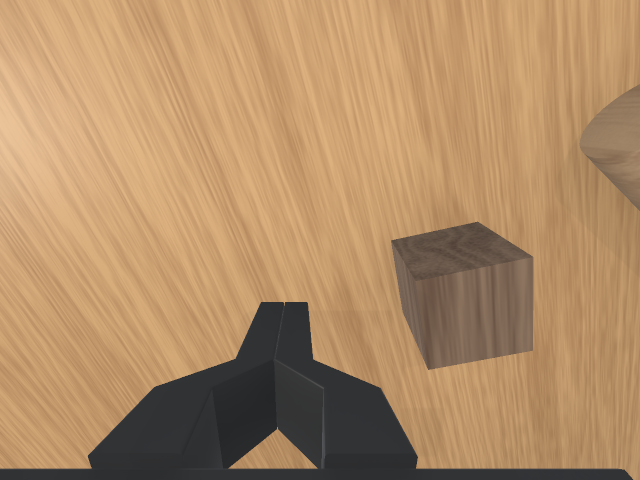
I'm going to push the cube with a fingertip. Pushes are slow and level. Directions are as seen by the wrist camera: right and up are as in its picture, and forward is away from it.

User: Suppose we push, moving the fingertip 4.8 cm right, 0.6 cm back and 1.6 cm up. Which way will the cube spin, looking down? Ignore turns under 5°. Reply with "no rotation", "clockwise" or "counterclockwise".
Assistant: clockwise

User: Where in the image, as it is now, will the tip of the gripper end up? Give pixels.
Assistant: (437, 287)
